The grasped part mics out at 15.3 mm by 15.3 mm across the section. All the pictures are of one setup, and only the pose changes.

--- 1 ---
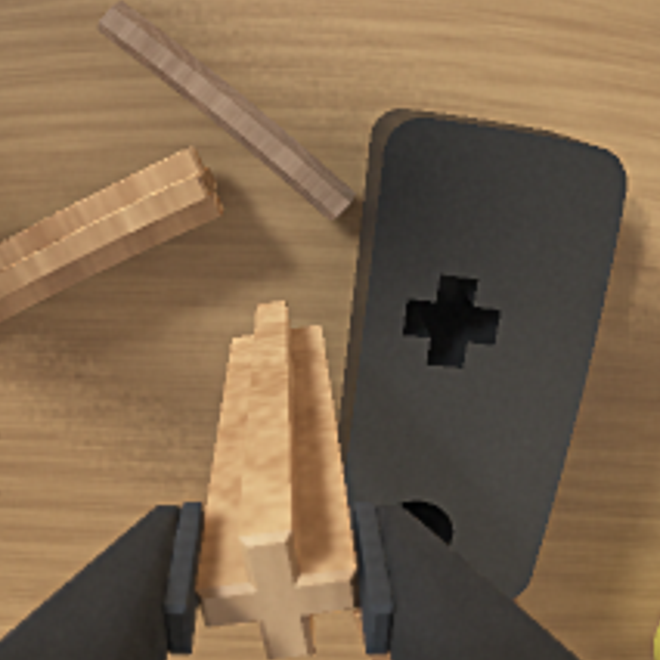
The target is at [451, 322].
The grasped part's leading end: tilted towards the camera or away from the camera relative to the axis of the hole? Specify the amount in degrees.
towards, 0.8°

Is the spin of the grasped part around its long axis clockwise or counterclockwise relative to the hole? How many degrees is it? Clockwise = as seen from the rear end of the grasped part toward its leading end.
counterclockwise, 13.7°

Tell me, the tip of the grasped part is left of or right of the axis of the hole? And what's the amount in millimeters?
left, 31 mm

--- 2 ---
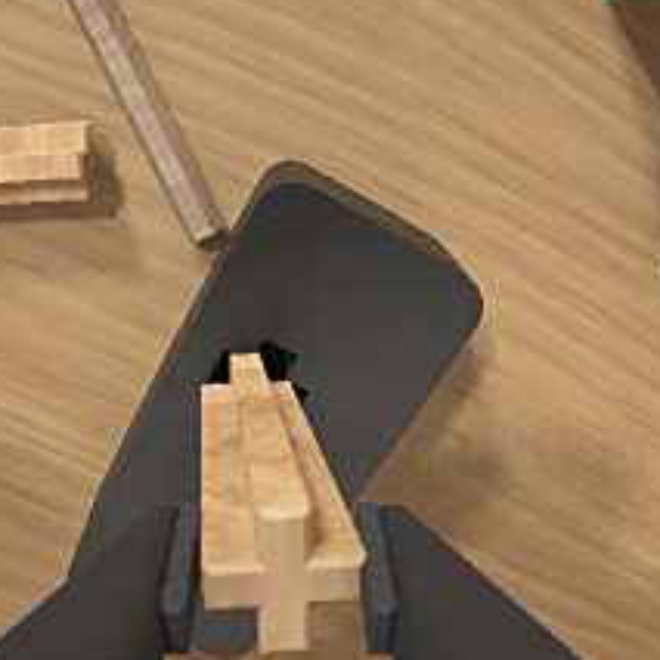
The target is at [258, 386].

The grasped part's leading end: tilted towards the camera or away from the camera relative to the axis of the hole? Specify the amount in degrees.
away, 9.8°

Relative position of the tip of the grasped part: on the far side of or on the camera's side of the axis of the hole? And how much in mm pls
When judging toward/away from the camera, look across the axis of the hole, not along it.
0 mm

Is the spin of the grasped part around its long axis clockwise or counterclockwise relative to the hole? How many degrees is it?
counterclockwise, 29.4°

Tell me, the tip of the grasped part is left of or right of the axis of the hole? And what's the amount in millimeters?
left, 2 mm

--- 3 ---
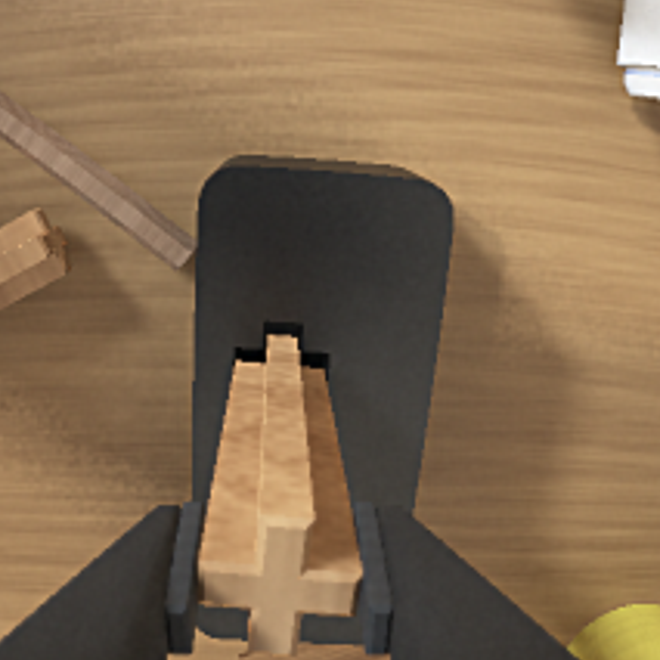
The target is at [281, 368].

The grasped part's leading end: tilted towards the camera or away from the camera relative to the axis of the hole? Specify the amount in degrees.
away, 3.2°

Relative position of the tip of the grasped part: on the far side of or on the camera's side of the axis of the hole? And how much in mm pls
0 mm

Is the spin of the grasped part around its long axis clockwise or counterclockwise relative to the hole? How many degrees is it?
clockwise, 2.1°

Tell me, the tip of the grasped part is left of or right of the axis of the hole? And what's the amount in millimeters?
0 mm

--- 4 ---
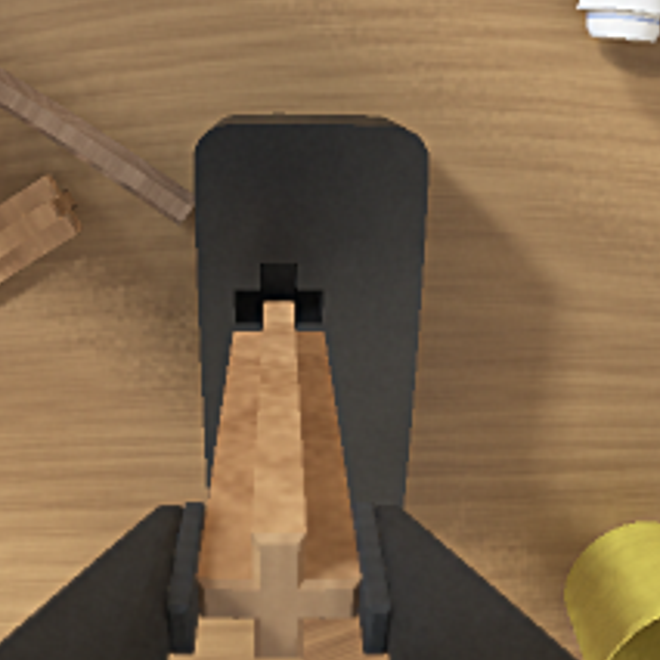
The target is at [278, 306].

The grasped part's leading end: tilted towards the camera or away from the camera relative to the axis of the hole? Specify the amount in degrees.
0.0°

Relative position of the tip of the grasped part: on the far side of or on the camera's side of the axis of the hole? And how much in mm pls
0 mm

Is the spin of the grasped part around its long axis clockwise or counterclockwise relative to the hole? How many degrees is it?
0.0°

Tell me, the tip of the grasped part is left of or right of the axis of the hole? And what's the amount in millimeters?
0 mm
